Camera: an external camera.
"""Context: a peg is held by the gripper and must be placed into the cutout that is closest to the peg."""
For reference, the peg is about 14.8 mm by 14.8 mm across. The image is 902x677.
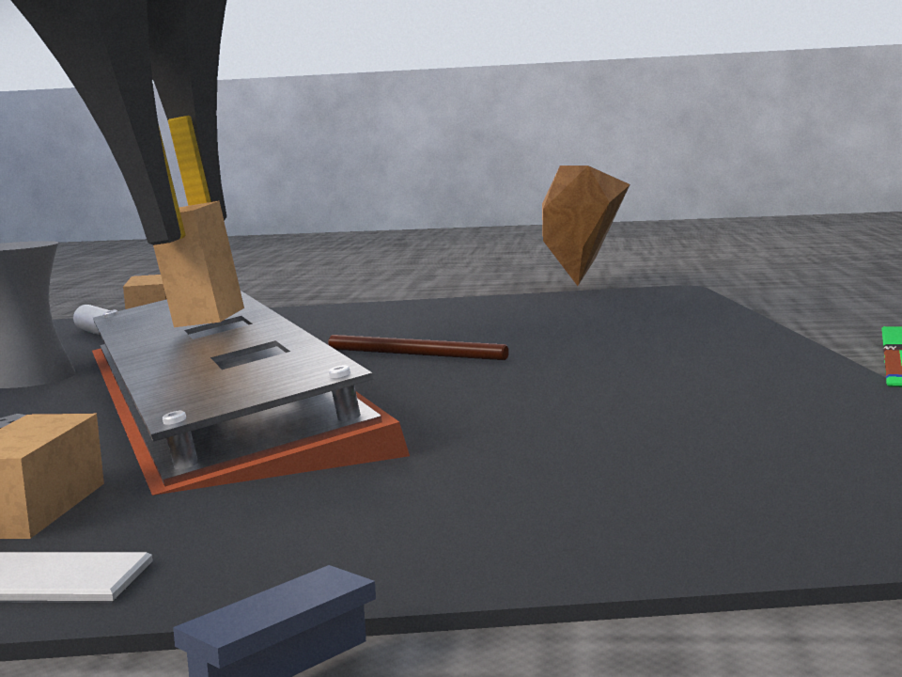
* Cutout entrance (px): x=217, y=327
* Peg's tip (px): x=209, y=317
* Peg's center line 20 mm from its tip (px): x=193, y=248
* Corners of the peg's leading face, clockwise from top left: x=173, y=327, x=199, y=313, x=244, y=308, x=220, y=322
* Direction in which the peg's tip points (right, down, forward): [0.18, 0.95, 0.24]
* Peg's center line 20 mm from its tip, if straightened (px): x=192, y=248
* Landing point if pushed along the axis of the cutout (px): x=211, y=325
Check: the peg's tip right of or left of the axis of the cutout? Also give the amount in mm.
1.6 mm left
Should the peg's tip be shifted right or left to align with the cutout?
Right
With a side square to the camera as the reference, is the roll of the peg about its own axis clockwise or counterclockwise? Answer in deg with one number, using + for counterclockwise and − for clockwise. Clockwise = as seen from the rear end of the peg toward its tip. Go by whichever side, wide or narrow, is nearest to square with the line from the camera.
-31.3
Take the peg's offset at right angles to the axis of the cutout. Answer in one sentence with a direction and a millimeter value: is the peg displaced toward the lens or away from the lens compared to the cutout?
It is displaced 4.3 mm away from the lens.
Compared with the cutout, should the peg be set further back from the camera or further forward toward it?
Further forward
